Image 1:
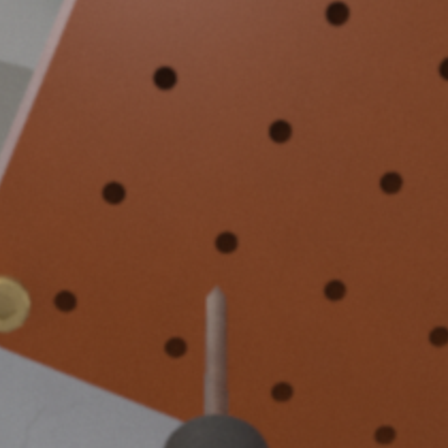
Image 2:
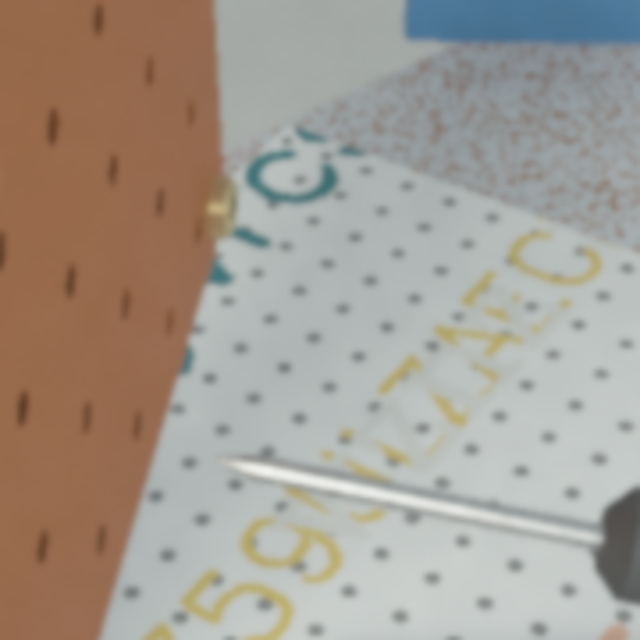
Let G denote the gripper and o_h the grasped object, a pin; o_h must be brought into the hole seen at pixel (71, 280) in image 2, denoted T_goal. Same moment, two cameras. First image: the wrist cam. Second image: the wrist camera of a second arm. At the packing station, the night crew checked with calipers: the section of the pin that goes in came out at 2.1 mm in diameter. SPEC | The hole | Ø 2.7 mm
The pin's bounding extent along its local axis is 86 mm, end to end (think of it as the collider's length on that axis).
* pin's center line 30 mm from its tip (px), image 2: (597, 537)
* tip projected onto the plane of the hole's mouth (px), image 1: (212, 259)
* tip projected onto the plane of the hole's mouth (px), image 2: (87, 446)
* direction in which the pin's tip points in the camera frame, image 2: [-0.98, -0.19, 0.06]
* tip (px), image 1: (216, 287)
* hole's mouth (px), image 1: (280, 131)
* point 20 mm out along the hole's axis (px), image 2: (338, 304)
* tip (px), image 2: (217, 459)
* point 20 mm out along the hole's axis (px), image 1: (301, 170)
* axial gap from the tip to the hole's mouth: 0.0104 m
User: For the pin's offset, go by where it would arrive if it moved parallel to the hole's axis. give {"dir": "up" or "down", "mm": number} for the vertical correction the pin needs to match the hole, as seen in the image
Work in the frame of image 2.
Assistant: {"dir": "up", "mm": 12.5}
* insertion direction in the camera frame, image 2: [-0.98, -0.08, 0.17]
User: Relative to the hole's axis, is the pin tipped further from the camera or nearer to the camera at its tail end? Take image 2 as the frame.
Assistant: further
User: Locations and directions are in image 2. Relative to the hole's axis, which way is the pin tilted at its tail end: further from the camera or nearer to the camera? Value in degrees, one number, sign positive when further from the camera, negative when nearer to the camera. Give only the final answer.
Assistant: 7
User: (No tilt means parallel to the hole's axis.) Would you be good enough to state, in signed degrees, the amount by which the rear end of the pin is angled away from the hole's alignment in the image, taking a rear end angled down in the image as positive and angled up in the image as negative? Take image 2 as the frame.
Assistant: +6°
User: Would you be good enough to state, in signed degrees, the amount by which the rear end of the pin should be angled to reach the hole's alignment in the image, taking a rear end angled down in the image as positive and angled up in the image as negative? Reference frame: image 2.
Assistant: -6°
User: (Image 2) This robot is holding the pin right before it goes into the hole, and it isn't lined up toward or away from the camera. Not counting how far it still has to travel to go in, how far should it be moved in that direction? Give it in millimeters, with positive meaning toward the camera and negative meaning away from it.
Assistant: +10.7 mm
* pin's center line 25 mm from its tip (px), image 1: (216, 413)
